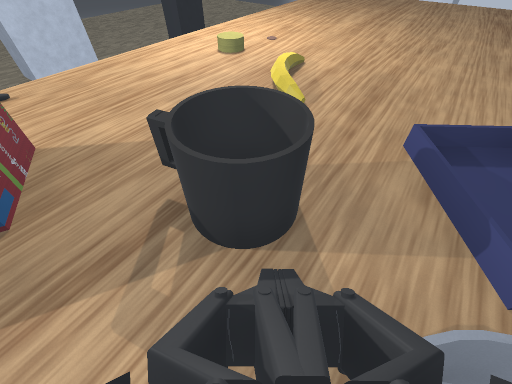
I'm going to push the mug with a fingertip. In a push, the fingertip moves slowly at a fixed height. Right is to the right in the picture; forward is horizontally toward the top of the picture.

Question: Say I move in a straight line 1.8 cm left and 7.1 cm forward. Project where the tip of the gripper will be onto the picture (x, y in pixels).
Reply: (243, 183)

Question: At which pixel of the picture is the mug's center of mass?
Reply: (236, 171)

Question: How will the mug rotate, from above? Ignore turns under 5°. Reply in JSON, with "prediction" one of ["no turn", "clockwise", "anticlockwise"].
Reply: {"prediction": "no turn"}
